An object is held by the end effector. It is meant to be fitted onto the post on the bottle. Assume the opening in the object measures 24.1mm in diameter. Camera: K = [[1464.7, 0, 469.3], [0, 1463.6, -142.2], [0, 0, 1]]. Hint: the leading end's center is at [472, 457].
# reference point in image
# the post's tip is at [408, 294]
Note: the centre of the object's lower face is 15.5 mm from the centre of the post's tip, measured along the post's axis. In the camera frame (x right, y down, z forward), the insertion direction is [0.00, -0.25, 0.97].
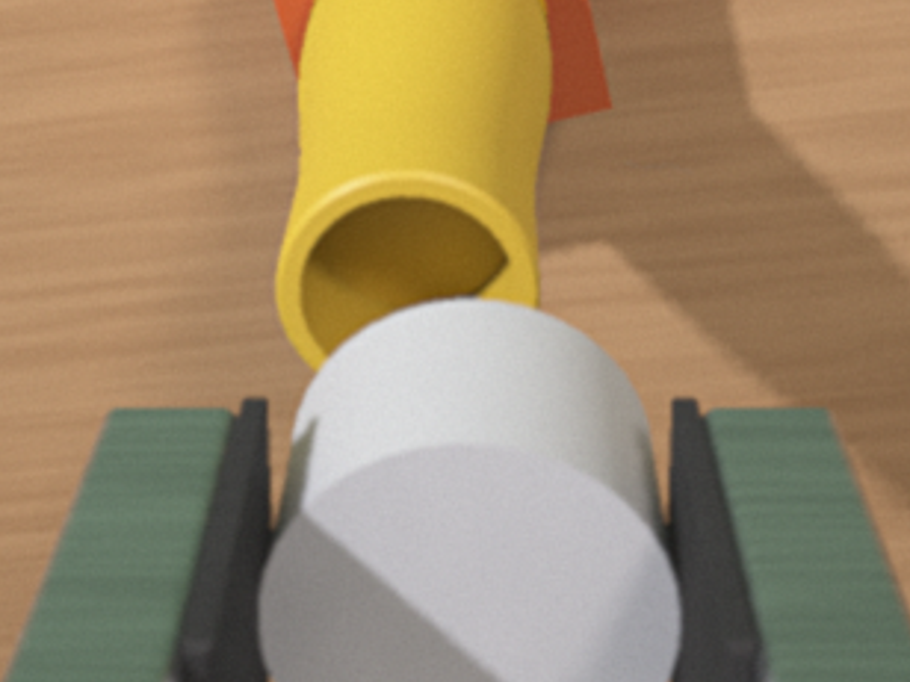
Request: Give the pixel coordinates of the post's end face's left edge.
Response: [280, 289]
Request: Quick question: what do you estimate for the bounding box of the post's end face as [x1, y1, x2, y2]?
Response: [281, 179, 535, 405]
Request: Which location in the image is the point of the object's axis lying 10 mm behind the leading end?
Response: [470, 547]
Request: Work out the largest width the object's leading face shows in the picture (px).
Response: 359 px
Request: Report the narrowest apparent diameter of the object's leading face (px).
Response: 308 px
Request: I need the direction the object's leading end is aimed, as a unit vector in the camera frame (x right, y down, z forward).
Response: [0.02, -0.25, 0.97]
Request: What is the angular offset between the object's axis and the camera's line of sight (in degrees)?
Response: 37 deg
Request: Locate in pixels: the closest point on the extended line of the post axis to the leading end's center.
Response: [399, 401]
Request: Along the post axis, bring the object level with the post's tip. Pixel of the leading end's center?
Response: [472, 345]
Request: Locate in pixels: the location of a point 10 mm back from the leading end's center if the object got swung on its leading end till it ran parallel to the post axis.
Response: [472, 547]
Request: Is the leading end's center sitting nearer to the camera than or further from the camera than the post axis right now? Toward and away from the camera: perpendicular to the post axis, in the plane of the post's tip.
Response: further
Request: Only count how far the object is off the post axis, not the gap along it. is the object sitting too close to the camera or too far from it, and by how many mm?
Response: too far from the camera, 4.9 mm
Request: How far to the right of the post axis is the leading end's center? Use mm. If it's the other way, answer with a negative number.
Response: 5.9
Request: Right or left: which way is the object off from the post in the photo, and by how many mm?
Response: Right, 5.9 mm
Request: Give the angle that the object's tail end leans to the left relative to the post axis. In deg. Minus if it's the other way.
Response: 1
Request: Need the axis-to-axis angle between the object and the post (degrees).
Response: 1 deg
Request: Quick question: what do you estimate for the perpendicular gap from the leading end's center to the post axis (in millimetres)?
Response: 7.7 mm
